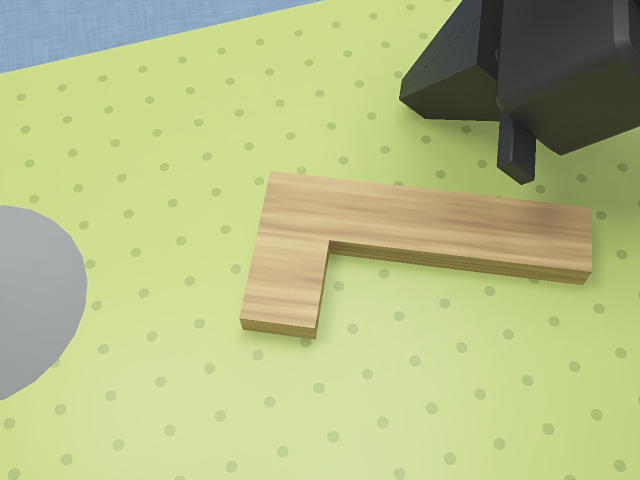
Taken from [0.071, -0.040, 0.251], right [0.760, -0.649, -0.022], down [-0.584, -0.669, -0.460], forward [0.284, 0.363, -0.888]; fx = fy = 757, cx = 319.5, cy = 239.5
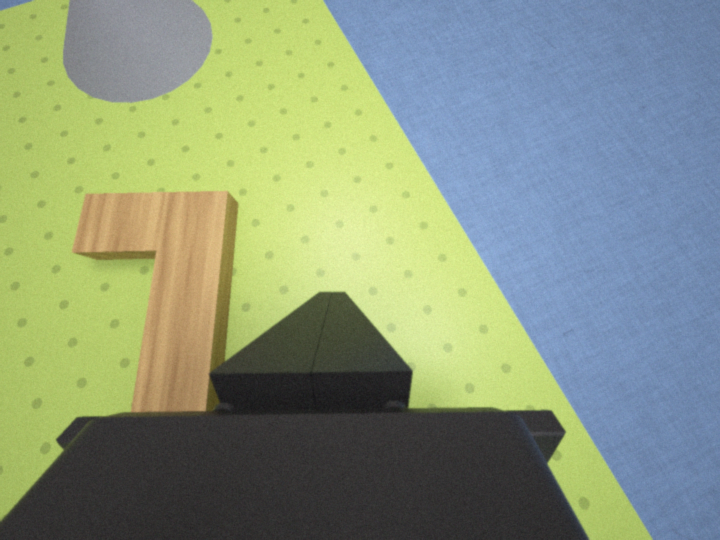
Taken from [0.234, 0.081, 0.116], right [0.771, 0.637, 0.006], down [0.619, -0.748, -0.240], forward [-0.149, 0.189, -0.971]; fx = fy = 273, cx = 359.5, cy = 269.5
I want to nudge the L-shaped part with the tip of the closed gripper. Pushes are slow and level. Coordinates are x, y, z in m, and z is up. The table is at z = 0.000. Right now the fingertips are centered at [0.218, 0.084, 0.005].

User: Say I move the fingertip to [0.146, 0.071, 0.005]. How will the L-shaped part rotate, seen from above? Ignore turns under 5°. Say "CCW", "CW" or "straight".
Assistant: CCW
